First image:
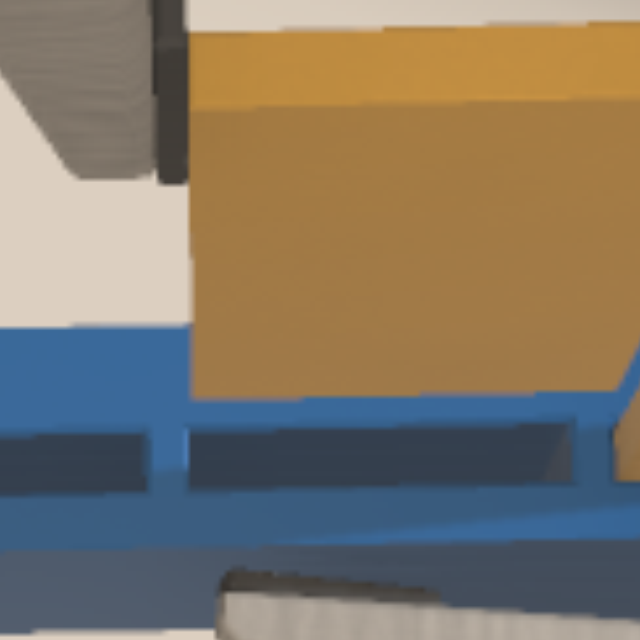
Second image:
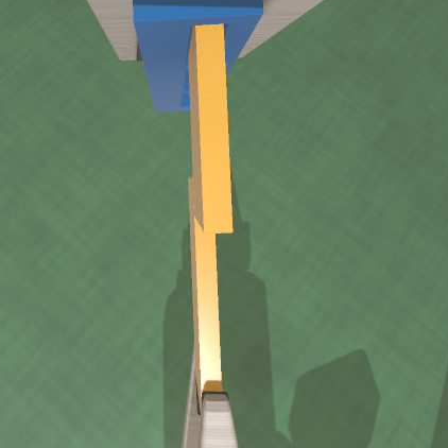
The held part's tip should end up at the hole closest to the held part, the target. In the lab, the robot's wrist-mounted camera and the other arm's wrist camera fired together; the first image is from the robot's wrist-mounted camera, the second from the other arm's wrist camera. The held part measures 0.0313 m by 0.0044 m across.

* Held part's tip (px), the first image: [402, 367]
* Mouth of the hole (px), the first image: [380, 454]
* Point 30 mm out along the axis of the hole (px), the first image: [408, 342]
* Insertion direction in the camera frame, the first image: [0.02, 0.23, 0.97]
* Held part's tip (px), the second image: [198, 177]
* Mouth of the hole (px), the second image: [194, 81]
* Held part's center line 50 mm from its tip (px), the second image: [207, 382]
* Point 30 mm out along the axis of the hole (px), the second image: [199, 199]
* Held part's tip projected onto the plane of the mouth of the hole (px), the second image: [195, 81]
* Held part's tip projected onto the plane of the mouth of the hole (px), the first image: [380, 456]
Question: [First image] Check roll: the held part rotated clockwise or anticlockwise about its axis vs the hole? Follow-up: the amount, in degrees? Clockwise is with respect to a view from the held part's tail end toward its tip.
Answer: 0°
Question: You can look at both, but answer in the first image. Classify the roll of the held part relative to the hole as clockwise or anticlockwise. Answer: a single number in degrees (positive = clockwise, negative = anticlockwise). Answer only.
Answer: 0
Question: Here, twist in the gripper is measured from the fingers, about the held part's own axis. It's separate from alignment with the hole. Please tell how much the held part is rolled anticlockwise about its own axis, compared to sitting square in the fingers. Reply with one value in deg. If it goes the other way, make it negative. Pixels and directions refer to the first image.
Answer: 0
